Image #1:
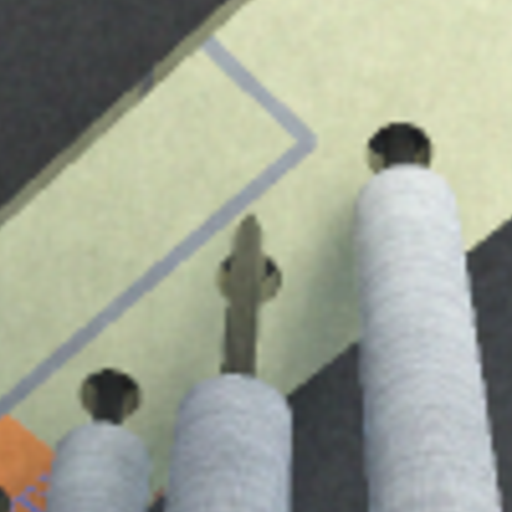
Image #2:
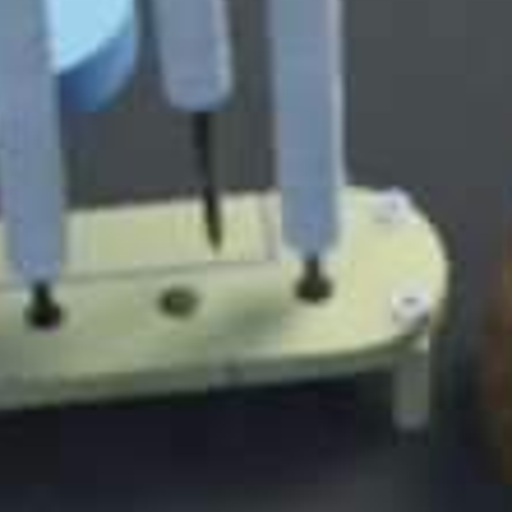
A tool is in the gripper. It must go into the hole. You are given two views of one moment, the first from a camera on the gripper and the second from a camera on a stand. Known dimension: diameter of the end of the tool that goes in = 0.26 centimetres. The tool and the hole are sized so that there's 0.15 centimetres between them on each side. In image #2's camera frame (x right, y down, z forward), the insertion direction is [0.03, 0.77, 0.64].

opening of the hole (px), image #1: (249, 279)
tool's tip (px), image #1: (251, 213)
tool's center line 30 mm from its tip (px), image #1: (233, 428)
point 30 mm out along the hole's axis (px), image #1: (243, 485)
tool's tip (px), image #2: (217, 254)
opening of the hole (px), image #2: (178, 302)
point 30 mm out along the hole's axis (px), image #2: (167, 128)
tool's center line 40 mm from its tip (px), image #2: (190, 20)
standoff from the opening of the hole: 2 mm
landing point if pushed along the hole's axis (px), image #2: (218, 267)
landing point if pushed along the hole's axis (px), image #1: (251, 198)

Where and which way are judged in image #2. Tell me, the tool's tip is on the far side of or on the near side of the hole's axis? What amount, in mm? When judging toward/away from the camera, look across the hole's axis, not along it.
far side, 6 mm

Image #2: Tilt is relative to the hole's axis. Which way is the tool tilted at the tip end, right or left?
Right

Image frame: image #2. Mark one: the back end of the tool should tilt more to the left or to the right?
right
